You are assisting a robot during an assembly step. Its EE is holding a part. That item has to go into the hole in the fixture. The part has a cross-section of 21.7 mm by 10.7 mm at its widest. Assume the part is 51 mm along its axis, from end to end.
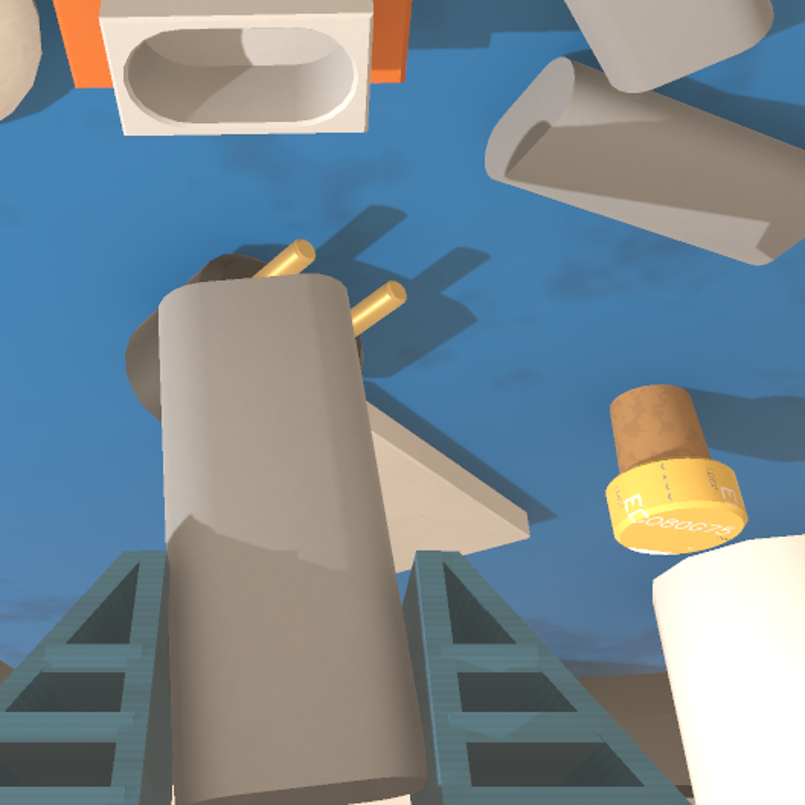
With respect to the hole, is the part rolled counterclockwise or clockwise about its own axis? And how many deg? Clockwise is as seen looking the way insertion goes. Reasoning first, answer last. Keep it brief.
Across its tip, its midline runs from (159, 313) to (346, 297)
Matched to the hole, that would run from (159, 315) to (346, 296)
So it's rolled about 1° clockwise
So: 1 deg clockwise
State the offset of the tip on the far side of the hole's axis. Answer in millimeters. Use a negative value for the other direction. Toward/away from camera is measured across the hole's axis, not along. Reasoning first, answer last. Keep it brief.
Tip at (253, 305), hole at (240, 80)
Gap along the axis ≈ 16.8 mm
Pushed straight in, it lands at (256, 194)
Its miss has a component of 112.4 px away from the camera
Scale that way ≈ 5.99 px/mm
Offset = 112.4 / 5.99 = 18.8 mm
So: 18.8
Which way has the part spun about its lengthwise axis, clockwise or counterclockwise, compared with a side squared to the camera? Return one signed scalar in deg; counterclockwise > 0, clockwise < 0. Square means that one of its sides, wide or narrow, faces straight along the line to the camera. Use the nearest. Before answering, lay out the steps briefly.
Across its tip, its midline runs from (159, 313) to (346, 297)
Square to the camera, that would run from (159, 315) to (346, 295)
So it's rolled about 2° clockwise
So: -2
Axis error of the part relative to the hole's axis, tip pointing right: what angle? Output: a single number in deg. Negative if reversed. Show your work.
Tip at (253, 305)
50 mm back along its center line: (303, 791)
If it were straight, that would be at (240, 795)
The difference has a component of 63.2 px right
At about 11.88 px/mm, that's 63.2 / 11.88 = 5.3 mm
Its rear end leans asin(5.3 / 50) = 6° that way, so its tip points left
So: -6
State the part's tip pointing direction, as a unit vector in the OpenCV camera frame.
[-0.11, -0.79, 0.60]
